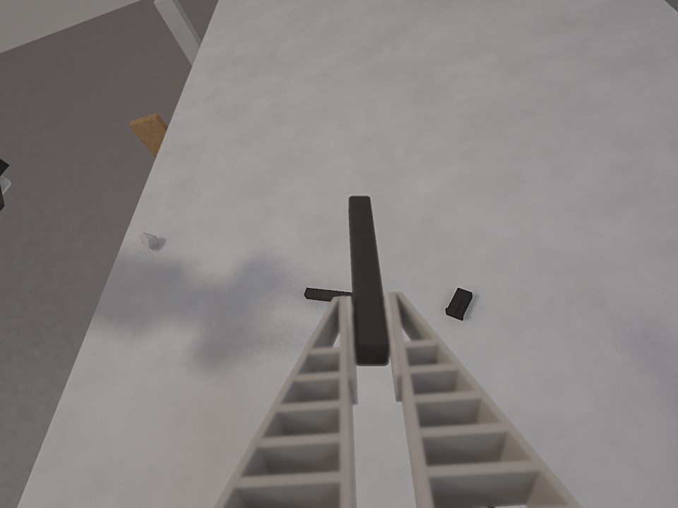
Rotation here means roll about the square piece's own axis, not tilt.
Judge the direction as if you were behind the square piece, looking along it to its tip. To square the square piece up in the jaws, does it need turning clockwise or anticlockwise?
Anticlockwise
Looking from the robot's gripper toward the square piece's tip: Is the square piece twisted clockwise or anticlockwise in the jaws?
Clockwise
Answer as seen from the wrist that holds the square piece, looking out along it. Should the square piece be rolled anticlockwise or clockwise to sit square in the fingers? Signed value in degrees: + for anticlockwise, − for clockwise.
6
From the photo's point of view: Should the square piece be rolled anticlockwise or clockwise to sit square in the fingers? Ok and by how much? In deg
Anticlockwise, 6 deg
